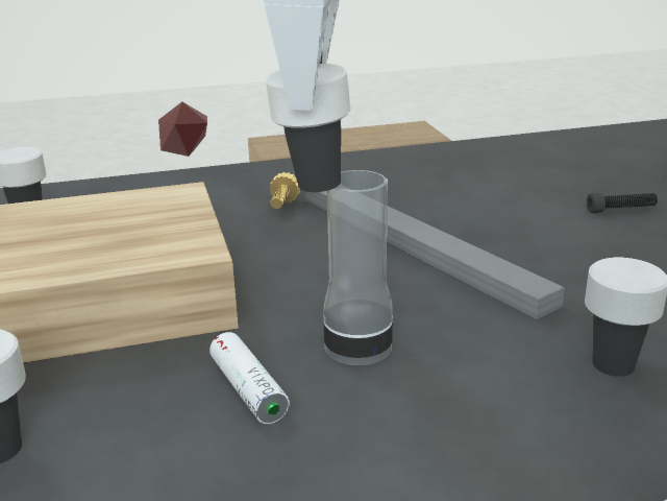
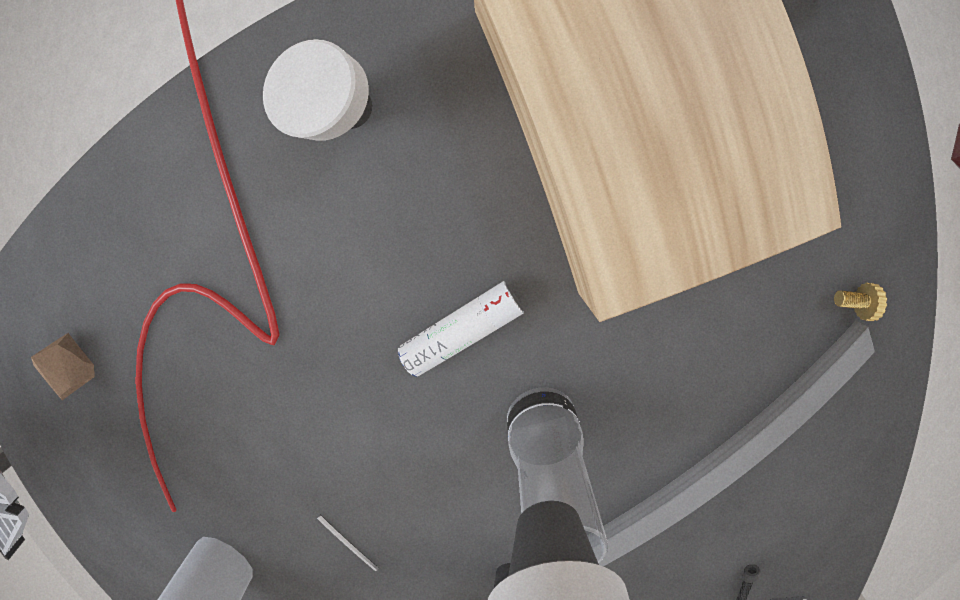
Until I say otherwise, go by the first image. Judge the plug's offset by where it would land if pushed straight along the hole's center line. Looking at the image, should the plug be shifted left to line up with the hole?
No
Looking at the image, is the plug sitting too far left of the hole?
Yes
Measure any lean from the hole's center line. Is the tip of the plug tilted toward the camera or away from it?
away
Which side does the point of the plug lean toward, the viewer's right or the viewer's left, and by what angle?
The viewer's right, 4.9°
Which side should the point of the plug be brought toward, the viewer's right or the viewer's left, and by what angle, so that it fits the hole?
The viewer's left, 4.9°
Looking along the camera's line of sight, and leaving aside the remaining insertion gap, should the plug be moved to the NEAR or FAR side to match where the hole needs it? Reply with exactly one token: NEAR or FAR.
FAR
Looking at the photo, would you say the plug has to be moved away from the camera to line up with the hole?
Yes
